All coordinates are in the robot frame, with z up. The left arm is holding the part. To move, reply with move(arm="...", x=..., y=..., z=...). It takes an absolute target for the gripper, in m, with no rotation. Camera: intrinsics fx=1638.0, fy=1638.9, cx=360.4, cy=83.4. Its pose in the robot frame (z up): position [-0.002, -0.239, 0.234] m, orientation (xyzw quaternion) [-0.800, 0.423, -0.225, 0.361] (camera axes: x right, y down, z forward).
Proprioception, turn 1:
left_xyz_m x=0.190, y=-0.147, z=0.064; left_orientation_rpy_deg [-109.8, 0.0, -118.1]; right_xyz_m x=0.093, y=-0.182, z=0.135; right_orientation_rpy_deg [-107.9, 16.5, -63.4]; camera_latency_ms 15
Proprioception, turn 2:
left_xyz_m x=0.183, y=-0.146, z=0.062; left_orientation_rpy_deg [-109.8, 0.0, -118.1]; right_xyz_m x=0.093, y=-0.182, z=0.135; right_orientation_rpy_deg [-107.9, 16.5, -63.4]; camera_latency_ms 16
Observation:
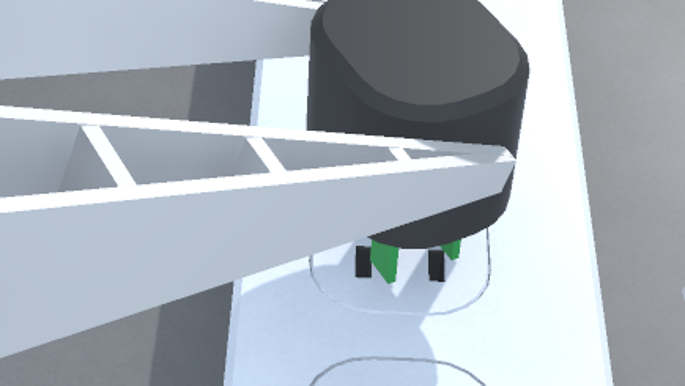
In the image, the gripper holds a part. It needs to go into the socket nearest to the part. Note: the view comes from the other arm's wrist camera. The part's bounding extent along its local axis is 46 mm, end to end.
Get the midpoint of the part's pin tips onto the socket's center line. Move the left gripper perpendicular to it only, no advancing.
move(arm="left", x=0.183, y=-0.146, z=0.062)

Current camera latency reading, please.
16 ms
